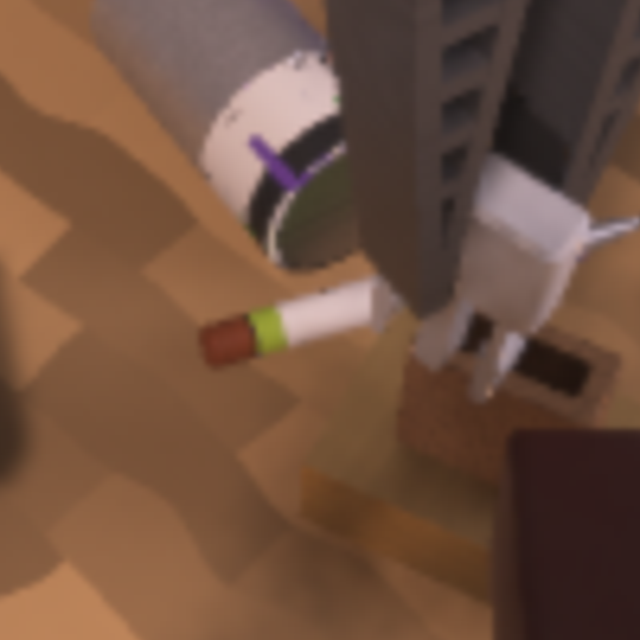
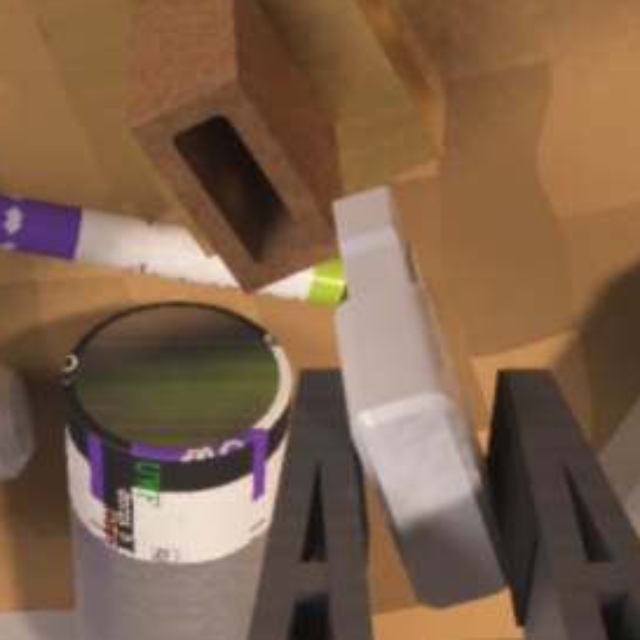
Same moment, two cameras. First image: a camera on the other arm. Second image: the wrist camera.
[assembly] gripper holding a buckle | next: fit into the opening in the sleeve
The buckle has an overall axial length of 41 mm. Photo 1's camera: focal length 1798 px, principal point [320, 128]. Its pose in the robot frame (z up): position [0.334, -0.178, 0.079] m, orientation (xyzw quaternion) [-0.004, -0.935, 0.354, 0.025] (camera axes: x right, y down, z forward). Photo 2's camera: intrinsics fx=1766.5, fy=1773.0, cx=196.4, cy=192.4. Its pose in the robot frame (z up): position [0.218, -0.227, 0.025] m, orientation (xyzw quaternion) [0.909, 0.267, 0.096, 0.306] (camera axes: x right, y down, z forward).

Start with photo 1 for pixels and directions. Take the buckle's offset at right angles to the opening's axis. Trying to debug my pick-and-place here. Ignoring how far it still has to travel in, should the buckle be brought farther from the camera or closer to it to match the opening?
Farther
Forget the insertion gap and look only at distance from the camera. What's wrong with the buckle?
Too close to the camera.
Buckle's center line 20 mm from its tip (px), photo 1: [461, 274]
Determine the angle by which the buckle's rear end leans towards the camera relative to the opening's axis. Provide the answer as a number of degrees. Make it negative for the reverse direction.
5
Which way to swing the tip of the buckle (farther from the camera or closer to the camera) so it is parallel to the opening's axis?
Closer
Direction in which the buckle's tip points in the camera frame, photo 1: [-0.10, 0.58, 0.81]
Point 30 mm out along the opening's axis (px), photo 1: [545, 223]
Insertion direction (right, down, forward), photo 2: [-0.01, -0.61, 0.79]
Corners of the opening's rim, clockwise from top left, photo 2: [168, 137], [224, 111], [311, 244], [258, 267]
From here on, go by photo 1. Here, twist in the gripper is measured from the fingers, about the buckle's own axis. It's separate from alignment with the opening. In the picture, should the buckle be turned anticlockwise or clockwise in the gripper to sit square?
clockwise
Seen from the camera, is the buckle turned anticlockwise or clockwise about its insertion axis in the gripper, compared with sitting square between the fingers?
Anticlockwise
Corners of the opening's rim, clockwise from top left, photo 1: [458, 305], [595, 363], [577, 400], [438, 340]
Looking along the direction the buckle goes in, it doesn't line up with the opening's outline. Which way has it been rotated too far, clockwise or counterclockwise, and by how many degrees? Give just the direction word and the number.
clockwise 9
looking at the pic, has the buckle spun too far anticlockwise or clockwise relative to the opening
clockwise
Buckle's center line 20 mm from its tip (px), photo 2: [407, 371]
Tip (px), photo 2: [385, 262]
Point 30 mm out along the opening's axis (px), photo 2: [250, 371]
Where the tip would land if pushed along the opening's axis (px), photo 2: [375, 196]
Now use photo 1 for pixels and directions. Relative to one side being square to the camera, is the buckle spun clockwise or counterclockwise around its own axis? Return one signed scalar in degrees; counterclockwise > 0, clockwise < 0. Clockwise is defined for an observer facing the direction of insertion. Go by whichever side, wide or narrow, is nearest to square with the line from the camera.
-19
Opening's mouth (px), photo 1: [516, 351]
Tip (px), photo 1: [436, 349]
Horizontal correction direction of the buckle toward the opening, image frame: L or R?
R
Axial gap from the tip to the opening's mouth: 12.0 mm
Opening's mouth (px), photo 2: [241, 192]
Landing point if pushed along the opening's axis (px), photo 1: [429, 397]
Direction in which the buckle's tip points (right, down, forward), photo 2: [-0.02, -0.51, 0.86]
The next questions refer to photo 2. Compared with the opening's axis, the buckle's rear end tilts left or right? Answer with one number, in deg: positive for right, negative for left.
1
